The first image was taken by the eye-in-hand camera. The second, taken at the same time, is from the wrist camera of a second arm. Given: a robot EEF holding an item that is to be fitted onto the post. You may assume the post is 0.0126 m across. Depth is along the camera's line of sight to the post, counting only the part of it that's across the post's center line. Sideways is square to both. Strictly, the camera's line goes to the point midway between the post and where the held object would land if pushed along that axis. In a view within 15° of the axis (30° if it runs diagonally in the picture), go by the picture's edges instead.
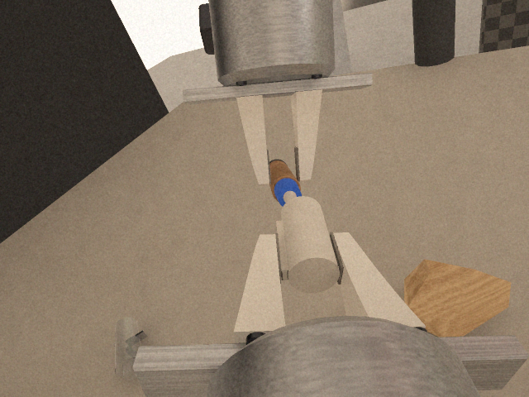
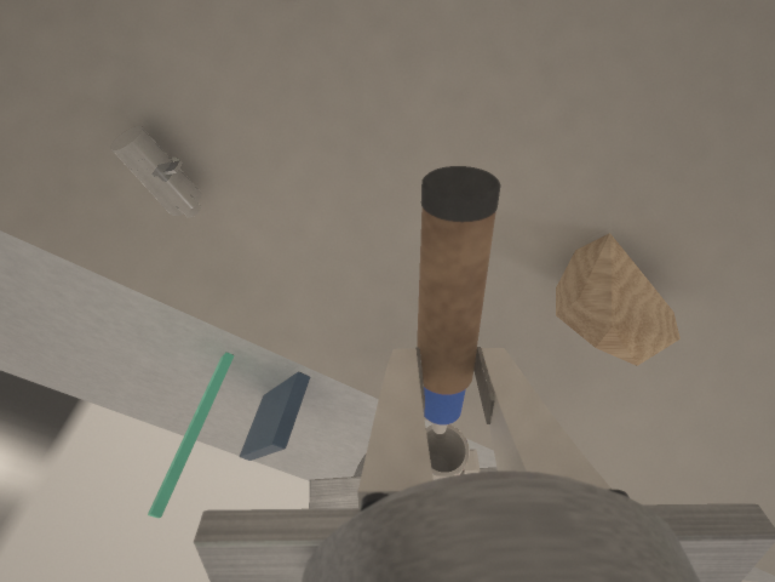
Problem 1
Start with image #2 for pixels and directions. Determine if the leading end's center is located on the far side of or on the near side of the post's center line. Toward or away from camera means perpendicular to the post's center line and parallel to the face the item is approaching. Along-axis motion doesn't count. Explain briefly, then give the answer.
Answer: Image #2: leading end at [443, 449], post at [439, 428]
Image #1: leading end at [301, 212], post at [292, 202]
Let g be the gap along the axis, d the offset away from image #2's camera, and s the offset to the right in image #2
s ≈ 1.7 mm
In image #2 it looks 5.8 mm out along the axis: 0.61 g - 0.79 d + 0.01 s = 5.8
In image #1 it looks 5.1 mm out along the axis: 0.31 g + 0.93 d + 0.18 s = 5.1
Solving: g = 11.3 mm, d = 1.4 mm
Answer: Far side
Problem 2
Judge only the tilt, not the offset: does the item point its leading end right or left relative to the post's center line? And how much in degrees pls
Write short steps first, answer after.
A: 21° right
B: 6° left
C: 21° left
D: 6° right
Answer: Leading end at [443, 449]
20 mm back along its center line: [434, 466]
If it were straight, that would be at [439, 485]
The difference has a component of 6.5 px left
At about 2.98 px/mm, that's 6.5 / 2.98 = 2.2 mm
Its tail end leans asin(2.2 / 20) = 6° that way, so its leading end points right
Answer: D
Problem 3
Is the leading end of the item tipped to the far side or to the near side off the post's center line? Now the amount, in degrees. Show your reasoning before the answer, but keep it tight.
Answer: Leading end at [443, 449]
20 mm back along its center line: [434, 466]
If it were straight, that would be at [439, 485]
The difference has a component of 16.3 px to the far side
At about 2.66 px/mm, that's 16.3 / 2.66 = 6.1 mm
Its tail end leans asin(6.1 / 20) = 18° that way, so its leading end points to the near side
Answer: Near side, 18°
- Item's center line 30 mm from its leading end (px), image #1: [312, 266]
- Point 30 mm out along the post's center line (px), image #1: [304, 226]
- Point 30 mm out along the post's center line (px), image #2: [434, 485]
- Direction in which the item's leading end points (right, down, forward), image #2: [0.05, -0.57, -0.82]
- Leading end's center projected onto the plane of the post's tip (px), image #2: [445, 425]
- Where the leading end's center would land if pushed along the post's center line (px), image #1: [297, 204]
